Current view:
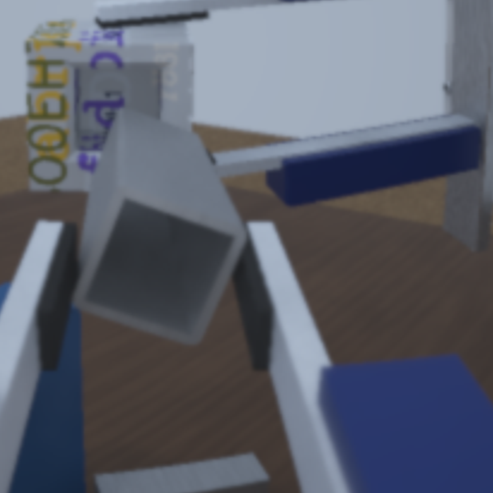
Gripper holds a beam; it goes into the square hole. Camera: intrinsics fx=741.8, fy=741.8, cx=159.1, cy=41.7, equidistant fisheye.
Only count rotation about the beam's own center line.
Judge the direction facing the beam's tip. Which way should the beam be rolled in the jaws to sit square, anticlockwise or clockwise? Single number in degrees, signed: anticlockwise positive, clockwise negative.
-21
